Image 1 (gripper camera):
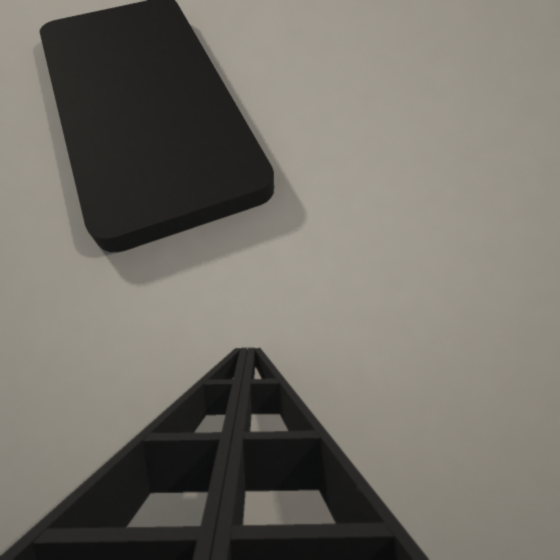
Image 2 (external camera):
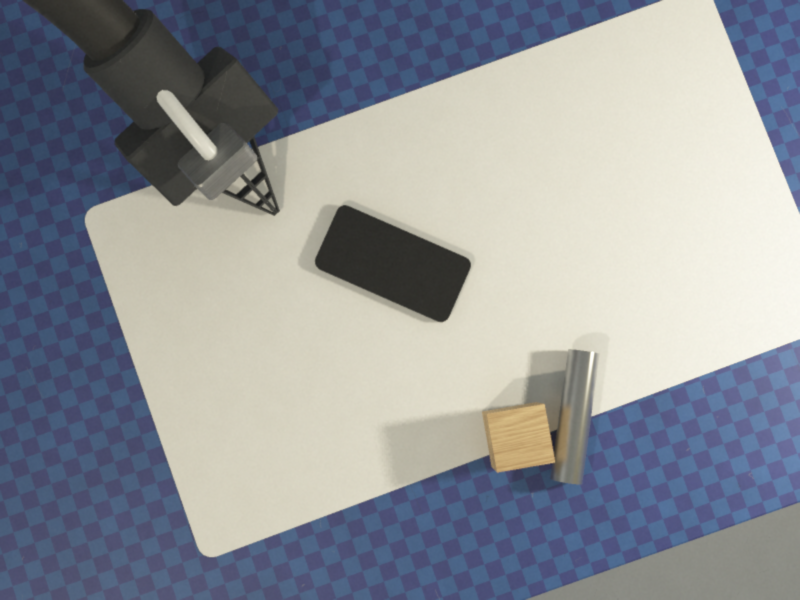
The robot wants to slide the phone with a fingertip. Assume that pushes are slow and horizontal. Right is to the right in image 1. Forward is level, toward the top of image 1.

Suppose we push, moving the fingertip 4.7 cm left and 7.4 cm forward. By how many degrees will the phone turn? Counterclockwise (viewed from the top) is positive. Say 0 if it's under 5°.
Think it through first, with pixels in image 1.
The push goes from (248, 356) to (131, 162).
In image 1, it goes mostly up.
The center of mass is at (143, 99).
The push's line passes left of the center of mass.
Pushing up, left of the center of mass, turns it clockwise.
Answer: -8
